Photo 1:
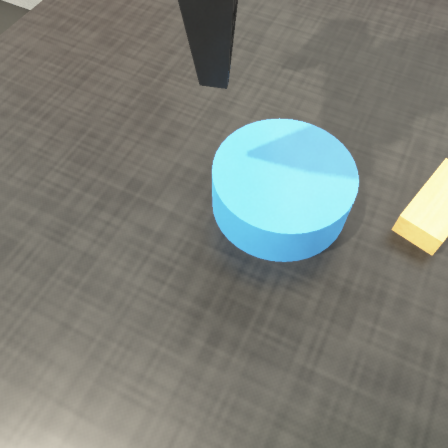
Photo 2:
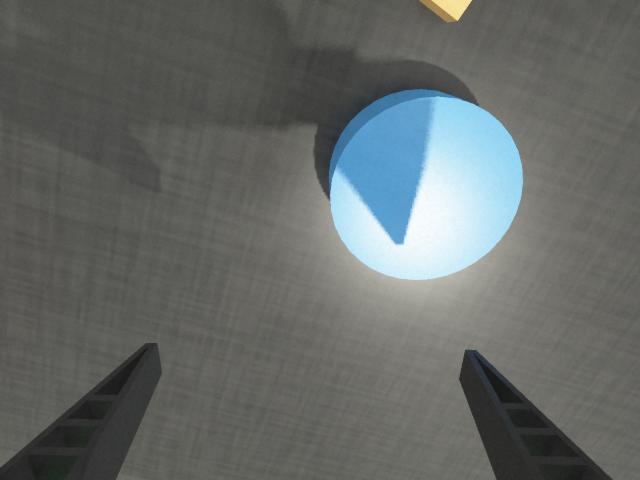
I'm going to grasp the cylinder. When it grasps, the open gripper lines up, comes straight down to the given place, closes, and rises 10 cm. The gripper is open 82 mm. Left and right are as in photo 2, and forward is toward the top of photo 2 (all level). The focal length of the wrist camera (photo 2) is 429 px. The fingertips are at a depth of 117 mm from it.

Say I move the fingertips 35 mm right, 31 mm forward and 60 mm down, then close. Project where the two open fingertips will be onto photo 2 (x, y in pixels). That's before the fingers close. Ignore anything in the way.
(298, 183) and (520, 189)

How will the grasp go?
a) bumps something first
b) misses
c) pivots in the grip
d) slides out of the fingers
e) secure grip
e
